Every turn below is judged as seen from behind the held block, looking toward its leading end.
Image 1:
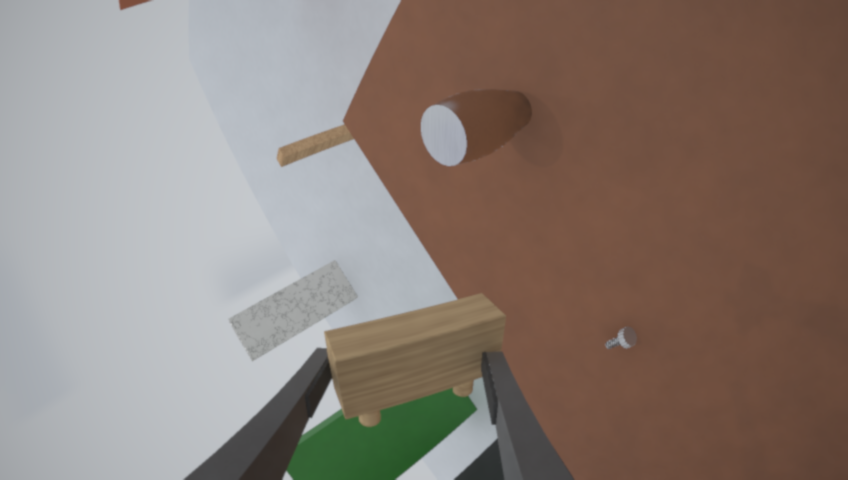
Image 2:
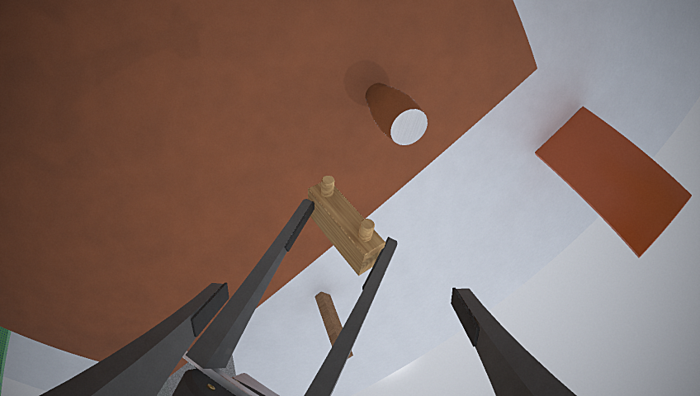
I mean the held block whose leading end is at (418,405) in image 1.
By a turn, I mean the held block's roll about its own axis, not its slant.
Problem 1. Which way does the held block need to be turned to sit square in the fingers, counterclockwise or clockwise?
clockwise

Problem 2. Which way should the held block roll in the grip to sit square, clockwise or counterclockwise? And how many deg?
clockwise, 26.1°

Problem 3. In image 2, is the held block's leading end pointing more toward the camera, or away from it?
toward
